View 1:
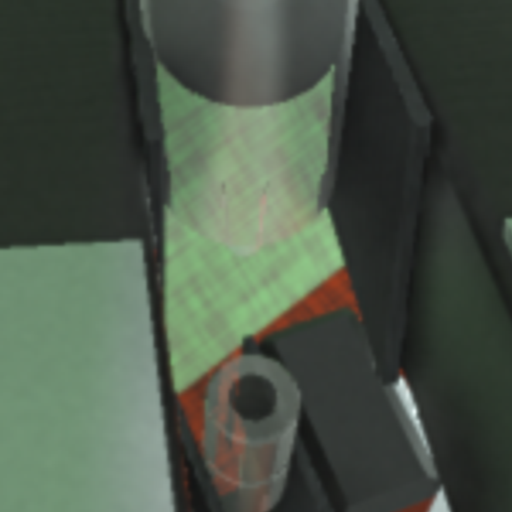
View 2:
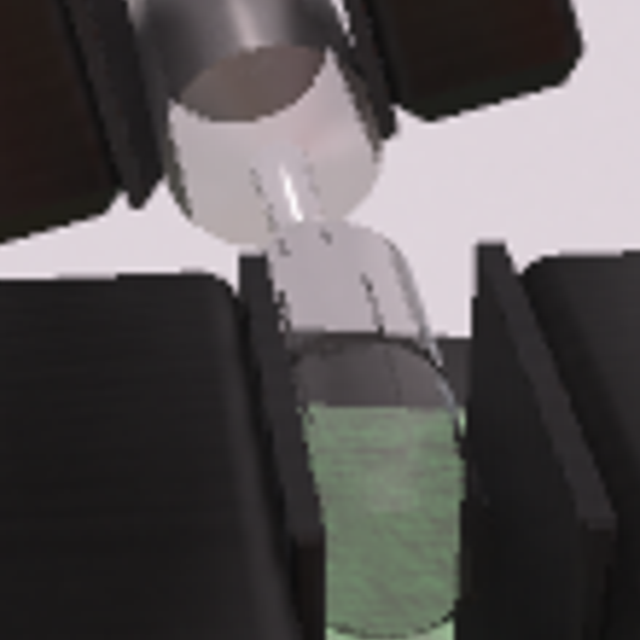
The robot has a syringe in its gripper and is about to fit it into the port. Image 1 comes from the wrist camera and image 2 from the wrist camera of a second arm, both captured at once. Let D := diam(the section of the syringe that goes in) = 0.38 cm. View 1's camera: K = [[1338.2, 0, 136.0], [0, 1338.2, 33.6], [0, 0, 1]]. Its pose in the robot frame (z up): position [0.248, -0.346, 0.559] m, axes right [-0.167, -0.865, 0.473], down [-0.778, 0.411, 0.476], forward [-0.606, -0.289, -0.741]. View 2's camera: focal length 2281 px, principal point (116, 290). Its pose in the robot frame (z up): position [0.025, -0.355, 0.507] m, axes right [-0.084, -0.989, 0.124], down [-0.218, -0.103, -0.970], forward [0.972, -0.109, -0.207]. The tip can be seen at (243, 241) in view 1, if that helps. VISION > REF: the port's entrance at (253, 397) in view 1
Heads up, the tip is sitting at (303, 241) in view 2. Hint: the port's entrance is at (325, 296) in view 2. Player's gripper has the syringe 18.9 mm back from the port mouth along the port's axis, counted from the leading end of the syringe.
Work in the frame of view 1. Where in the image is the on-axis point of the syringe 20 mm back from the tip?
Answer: (245, 118)
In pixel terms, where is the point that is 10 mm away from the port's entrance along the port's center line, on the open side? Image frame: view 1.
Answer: (258, 354)
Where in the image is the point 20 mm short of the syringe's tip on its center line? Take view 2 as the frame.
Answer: (259, 105)
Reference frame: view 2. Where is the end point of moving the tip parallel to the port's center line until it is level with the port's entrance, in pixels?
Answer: (344, 409)
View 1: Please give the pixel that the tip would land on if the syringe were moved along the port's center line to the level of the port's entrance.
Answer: (235, 331)
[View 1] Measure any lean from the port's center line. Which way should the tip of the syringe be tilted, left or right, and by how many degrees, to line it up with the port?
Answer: Left, 2 degrees
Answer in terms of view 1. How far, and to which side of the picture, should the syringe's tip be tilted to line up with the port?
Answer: 2° to the left
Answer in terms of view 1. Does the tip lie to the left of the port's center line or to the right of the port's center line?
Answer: Left
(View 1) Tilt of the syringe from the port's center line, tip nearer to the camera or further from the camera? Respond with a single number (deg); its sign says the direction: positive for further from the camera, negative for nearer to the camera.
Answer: 0
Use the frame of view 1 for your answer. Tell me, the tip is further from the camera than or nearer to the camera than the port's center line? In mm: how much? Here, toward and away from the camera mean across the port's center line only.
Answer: Further, 6.7 mm
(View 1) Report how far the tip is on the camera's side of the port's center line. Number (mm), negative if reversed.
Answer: -6.7
